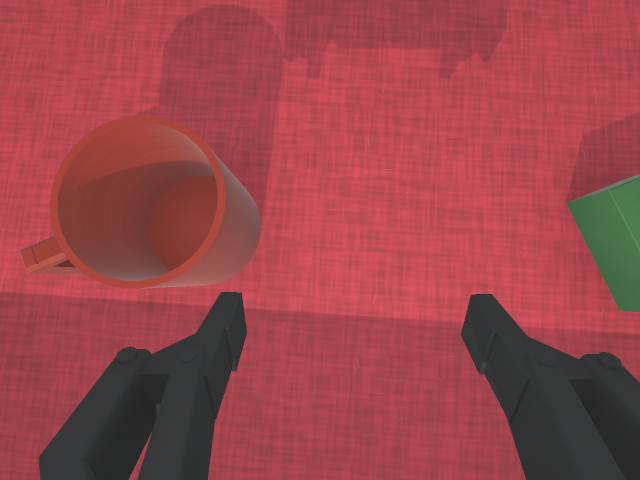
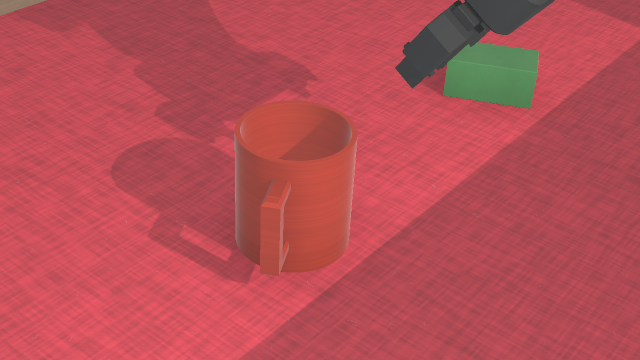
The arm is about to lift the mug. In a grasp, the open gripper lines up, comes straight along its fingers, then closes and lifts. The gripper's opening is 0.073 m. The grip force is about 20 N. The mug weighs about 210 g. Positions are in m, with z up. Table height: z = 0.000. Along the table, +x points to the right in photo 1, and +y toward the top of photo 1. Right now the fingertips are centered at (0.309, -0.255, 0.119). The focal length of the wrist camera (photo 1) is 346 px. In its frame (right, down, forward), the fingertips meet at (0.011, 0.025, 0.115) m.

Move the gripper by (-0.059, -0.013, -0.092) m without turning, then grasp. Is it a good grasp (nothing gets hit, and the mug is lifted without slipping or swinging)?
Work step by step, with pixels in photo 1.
Open fingertips: (180, 320) and (303, 321)
Their height above the table: 0.027 m
Way in: clear.
Between the pads: nothing. They close 0.016 m to the side of it.
Answer: No.

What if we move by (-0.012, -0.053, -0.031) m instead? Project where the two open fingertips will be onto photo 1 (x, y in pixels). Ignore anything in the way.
(229, 438) and (409, 441)

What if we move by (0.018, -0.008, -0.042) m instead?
(305, 321) and (468, 323)
